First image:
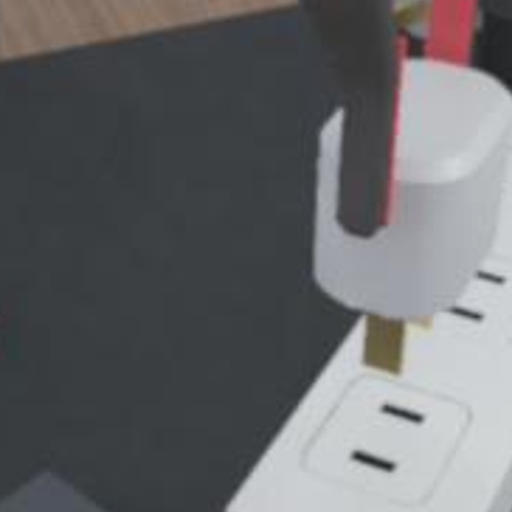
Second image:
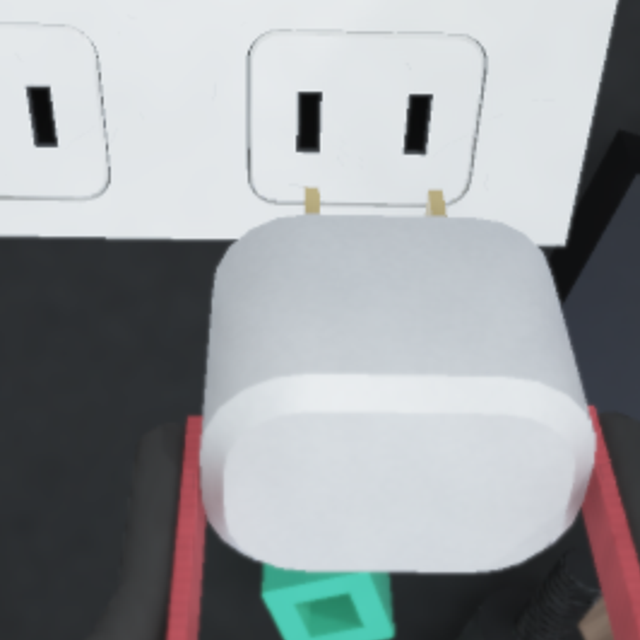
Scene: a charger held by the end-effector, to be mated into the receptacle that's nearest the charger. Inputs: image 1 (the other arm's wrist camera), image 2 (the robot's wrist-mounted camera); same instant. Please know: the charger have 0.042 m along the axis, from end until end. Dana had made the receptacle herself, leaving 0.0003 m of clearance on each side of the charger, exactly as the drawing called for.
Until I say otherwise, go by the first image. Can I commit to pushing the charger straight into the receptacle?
Yes. It's lined up and straight, so push it straight in.

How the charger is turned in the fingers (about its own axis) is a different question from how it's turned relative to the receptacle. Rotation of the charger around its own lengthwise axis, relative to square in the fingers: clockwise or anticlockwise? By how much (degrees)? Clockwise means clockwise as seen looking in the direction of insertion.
3° clockwise
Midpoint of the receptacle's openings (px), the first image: [388, 436]
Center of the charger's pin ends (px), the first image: [397, 346]
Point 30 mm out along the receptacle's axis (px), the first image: [403, 289]
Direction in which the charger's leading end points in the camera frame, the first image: [-0.03, 0.79, 0.61]
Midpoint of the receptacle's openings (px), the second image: [363, 124]
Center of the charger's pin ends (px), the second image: [371, 212]
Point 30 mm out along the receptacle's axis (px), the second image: [377, 273]
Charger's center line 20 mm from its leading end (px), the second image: [382, 330]
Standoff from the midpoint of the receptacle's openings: 19.1 mm
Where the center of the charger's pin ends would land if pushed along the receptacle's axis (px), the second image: [363, 123]
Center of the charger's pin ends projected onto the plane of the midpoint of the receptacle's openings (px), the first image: [388, 436]
